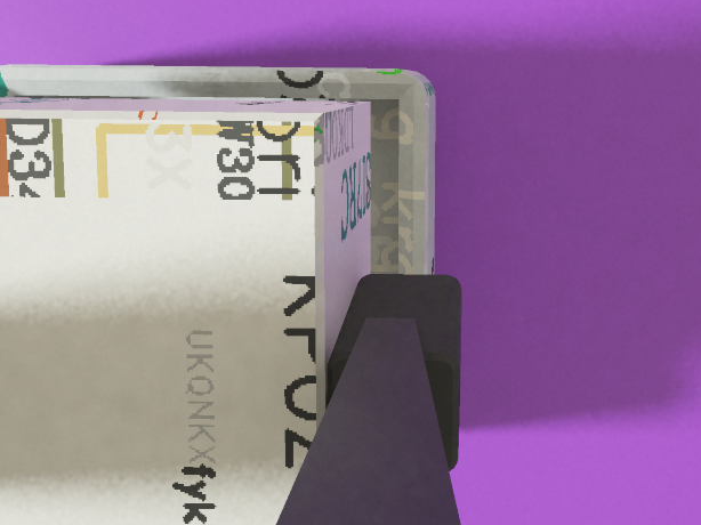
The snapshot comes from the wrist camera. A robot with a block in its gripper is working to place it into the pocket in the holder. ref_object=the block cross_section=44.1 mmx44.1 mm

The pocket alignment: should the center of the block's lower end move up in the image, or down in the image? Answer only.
Down
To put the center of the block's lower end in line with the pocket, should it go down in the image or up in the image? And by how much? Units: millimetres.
Down, 2 mm
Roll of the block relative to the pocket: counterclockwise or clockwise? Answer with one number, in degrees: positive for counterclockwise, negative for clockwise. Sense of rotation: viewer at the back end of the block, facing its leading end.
0
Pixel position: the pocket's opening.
[206, 289]
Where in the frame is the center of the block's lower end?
[186, 284]
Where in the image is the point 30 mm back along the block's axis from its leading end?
[86, 357]
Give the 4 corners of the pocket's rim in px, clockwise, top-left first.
[6, 95], [397, 99], [396, 475], [24, 469]
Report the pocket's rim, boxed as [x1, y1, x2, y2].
[6, 95, 397, 475]
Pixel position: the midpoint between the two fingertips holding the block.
[149, 319]
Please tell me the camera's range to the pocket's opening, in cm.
12.8 cm
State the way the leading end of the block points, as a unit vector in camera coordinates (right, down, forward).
[0.01, -0.12, 0.99]
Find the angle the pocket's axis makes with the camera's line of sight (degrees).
20 deg
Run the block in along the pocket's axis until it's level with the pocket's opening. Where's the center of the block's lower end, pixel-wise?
[205, 270]
